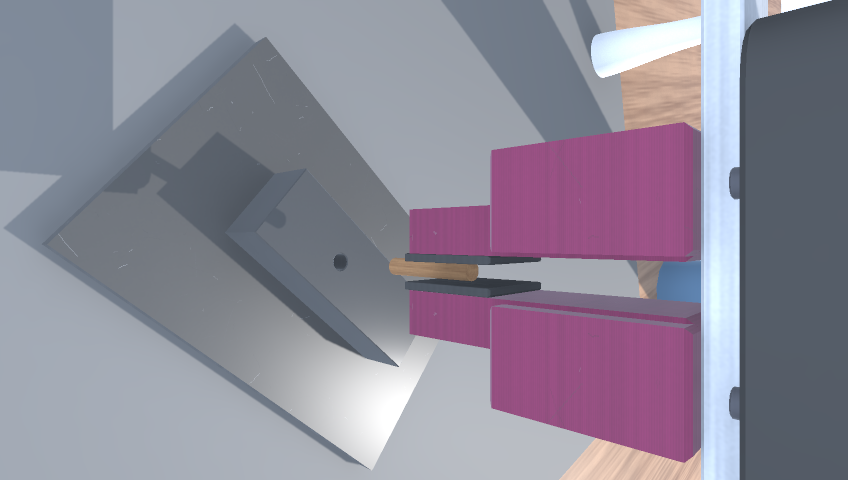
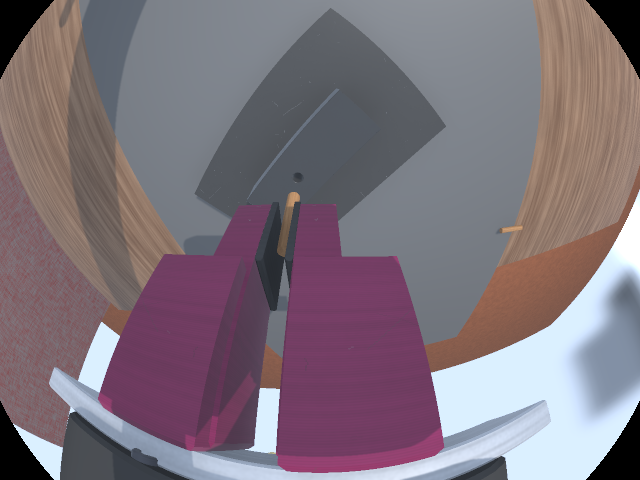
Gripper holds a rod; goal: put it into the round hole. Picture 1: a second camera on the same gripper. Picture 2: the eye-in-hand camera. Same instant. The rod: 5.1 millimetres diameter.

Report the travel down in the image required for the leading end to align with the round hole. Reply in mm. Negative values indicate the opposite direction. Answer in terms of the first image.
-0.3

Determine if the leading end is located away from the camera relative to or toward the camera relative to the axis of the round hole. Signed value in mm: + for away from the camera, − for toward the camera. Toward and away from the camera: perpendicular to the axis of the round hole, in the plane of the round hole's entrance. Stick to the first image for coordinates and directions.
2.4

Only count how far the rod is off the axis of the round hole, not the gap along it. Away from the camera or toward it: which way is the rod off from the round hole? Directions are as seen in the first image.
away

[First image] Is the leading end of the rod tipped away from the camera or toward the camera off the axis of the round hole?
away

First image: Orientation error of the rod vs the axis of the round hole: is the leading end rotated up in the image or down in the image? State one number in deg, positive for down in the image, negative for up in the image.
0

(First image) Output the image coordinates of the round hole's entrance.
(340, 261)

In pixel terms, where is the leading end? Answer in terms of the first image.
(395, 266)

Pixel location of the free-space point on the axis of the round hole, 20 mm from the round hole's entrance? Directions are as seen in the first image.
(380, 264)

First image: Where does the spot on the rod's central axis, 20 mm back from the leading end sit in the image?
(443, 269)

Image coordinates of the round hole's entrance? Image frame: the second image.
(297, 177)

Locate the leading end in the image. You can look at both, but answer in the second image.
(293, 197)

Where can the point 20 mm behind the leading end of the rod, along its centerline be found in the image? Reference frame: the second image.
(288, 229)

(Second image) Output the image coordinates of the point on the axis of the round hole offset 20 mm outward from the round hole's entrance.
(293, 197)

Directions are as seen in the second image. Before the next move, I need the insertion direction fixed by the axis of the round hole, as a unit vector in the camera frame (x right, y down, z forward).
[0.00, -0.66, 0.75]

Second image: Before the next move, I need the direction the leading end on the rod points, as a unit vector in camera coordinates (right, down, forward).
[0.00, -0.69, 0.72]

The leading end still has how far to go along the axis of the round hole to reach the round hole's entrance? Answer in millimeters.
23.8 mm

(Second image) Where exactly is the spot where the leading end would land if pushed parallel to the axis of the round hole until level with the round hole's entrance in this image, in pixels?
(298, 173)

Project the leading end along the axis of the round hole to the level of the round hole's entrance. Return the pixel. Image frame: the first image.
(346, 263)

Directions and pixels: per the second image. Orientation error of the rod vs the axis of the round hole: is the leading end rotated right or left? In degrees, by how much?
1° left

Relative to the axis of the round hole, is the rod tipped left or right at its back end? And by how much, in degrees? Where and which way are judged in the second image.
1° right
